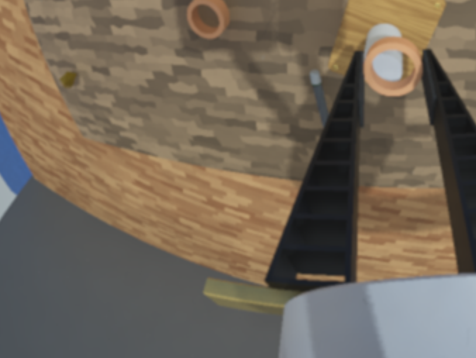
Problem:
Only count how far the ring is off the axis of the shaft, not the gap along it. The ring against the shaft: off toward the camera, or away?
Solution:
toward the camera
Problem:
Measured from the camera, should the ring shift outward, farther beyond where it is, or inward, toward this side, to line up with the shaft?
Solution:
Outward
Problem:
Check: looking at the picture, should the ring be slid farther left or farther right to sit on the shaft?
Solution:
Farther left
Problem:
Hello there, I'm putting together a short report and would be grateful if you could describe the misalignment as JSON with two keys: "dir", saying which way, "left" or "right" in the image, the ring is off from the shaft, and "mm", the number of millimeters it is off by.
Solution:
{"dir": "right", "mm": 6.2}
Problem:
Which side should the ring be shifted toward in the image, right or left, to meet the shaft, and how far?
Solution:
Left, 6.2 mm
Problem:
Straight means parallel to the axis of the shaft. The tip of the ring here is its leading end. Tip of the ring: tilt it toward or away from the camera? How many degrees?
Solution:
Toward, 8°
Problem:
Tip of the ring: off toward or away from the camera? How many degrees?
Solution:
Away, 8°
